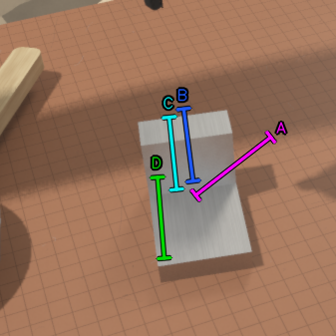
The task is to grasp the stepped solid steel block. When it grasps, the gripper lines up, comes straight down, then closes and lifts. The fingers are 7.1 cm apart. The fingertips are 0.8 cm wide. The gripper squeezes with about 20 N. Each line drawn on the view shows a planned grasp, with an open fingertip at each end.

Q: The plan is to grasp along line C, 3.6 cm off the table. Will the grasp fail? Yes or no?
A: No
